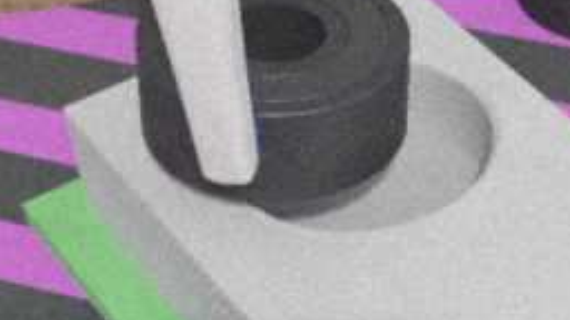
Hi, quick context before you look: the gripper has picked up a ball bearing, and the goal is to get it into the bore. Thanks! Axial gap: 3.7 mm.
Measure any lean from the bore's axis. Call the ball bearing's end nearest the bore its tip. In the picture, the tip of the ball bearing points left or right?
left

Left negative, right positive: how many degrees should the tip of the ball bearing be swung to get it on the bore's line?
6.0°

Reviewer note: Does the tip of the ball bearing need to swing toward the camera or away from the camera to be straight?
The tip needs to swing 2.0° away from the camera.

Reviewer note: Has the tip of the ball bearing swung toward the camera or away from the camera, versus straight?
The tip has swung 2.0° toward the camera.

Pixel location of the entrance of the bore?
(360, 134)

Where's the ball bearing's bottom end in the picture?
(275, 118)

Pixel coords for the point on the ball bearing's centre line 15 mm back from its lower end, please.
(274, 33)

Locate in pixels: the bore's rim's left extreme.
(225, 152)

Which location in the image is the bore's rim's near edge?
(374, 224)

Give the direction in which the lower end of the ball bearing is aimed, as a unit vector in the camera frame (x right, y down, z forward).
[-0.09, 0.77, 0.63]

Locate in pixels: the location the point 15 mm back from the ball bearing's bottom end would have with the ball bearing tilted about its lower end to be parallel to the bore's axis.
(263, 36)

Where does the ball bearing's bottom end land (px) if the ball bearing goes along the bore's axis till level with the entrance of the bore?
(278, 137)

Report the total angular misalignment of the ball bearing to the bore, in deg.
6.3°
